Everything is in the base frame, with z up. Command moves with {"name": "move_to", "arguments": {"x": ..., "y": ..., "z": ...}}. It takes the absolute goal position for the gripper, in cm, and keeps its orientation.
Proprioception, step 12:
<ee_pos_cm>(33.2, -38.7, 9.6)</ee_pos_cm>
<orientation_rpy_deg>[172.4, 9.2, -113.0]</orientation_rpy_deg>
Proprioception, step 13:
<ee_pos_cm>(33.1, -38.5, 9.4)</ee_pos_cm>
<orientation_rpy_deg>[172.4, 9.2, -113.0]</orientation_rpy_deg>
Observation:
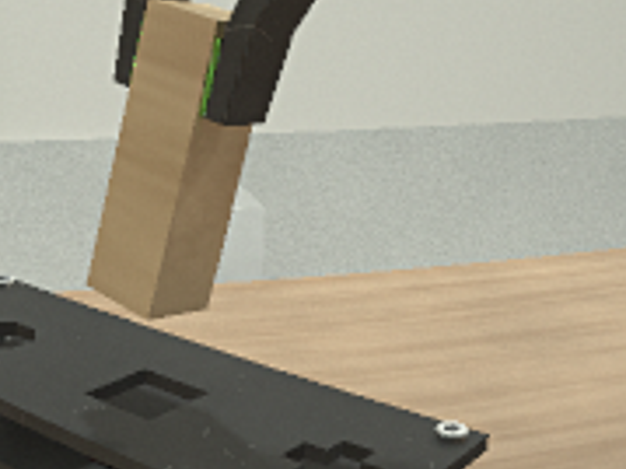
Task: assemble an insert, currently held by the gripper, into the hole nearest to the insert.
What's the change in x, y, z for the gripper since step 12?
(-0.1, 0.2, -0.2)
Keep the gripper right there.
{"name": "move_to", "arguments": {"x": 33.1, "y": -38.5, "z": 9.4}}
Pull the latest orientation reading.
[172.4, 9.2, -113.0]
